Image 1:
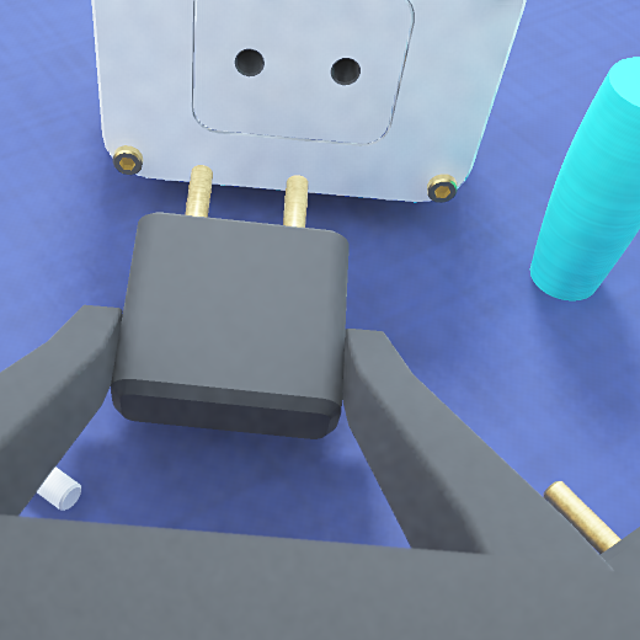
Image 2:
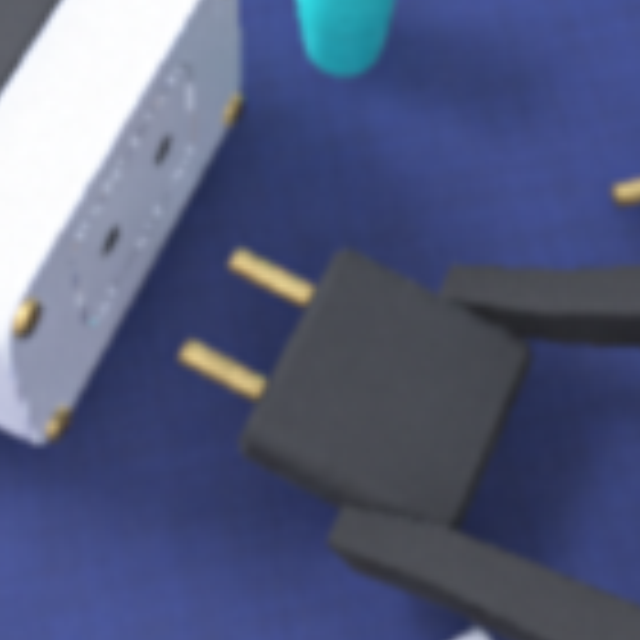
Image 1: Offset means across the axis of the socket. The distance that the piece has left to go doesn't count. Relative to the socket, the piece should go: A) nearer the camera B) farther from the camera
A
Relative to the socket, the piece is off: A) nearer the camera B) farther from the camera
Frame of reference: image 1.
B
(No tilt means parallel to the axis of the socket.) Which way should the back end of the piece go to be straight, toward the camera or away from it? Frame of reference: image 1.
Toward the camera, by 9°.
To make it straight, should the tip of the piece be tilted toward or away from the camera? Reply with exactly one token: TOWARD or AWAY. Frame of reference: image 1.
AWAY
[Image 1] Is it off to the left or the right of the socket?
left
